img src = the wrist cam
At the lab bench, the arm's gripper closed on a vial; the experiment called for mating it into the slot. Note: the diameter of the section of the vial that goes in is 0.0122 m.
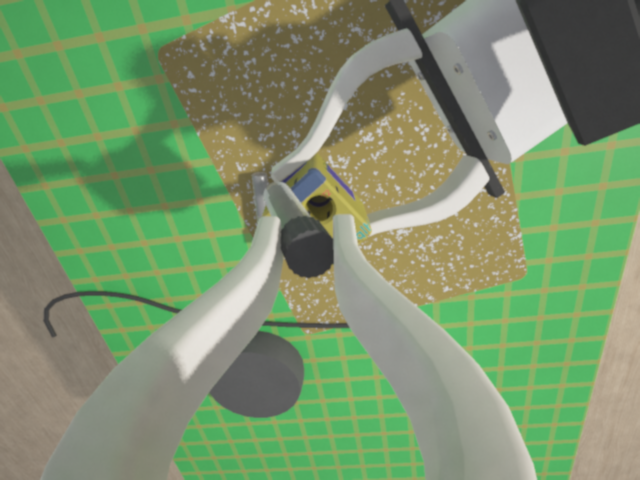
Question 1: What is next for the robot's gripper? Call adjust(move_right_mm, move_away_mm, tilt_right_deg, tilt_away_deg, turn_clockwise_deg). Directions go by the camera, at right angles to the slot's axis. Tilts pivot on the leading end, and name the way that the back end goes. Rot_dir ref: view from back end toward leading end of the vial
adjust(19.0, 5.1, -14, 4, 0)
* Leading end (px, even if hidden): (277, 194)
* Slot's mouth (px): (319, 209)
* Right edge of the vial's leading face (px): (289, 195)
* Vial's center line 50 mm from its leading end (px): (302, 238)
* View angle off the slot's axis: 20.7°
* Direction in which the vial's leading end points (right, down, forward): [-0.26, -0.38, 0.89]
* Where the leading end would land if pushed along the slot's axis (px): (277, 193)
